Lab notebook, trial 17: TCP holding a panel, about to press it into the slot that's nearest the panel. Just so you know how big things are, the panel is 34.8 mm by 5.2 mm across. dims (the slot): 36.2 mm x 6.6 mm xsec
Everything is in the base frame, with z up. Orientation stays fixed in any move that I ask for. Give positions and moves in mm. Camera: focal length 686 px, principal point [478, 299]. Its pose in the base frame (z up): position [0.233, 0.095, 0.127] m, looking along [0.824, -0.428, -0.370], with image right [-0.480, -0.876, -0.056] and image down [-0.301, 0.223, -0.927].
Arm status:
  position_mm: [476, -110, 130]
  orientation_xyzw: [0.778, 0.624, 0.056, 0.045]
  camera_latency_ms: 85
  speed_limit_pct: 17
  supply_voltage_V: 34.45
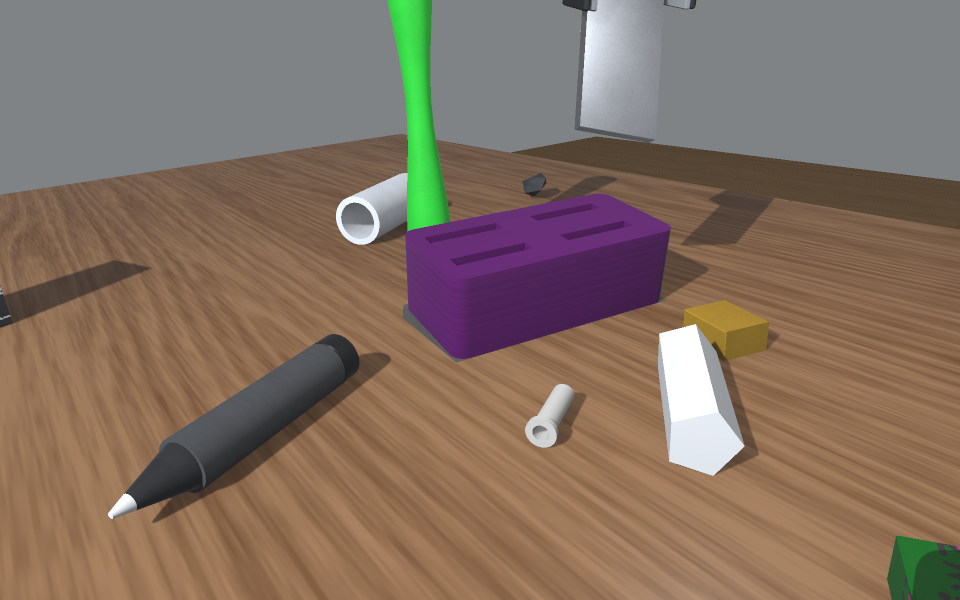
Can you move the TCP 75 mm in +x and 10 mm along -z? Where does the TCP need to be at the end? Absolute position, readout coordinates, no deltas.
[551, -110, 120]

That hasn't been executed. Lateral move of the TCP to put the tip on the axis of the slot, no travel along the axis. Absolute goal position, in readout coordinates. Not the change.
[481, -110, 131]
